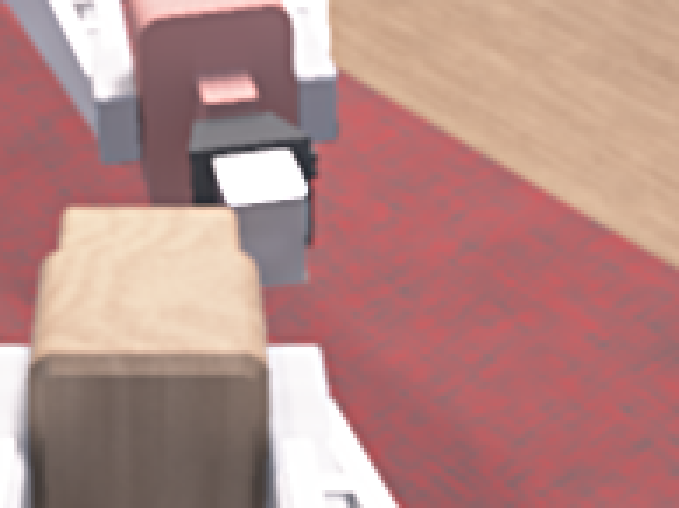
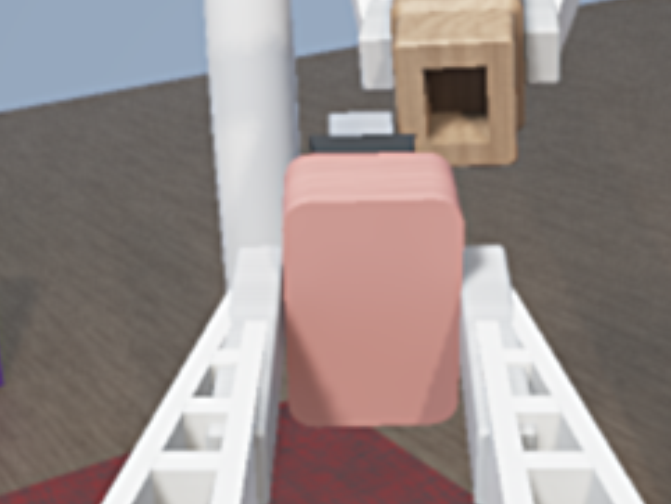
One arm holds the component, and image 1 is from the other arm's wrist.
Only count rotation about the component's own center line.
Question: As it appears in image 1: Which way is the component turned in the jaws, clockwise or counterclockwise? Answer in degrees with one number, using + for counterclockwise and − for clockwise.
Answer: 0
